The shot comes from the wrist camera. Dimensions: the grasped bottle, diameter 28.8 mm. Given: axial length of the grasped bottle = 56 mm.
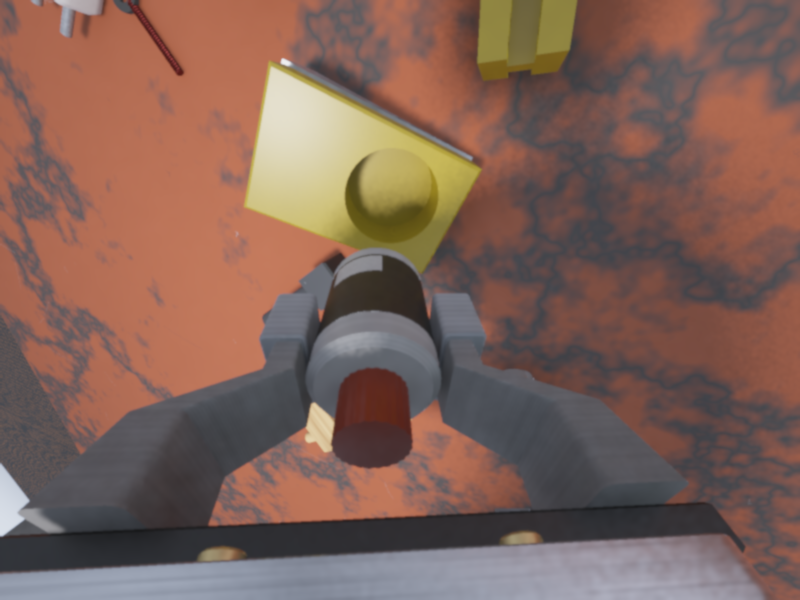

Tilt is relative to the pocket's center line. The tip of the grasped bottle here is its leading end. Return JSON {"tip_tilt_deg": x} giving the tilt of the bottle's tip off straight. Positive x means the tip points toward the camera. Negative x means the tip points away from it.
{"tip_tilt_deg": -3}
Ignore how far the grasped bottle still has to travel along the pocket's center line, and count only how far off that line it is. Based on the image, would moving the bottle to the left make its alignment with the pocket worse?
Yes
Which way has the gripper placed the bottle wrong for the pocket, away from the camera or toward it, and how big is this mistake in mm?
Away from the camera, 19 mm.
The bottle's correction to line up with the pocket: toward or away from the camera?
Toward
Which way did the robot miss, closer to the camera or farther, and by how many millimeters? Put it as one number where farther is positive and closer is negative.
+19 mm
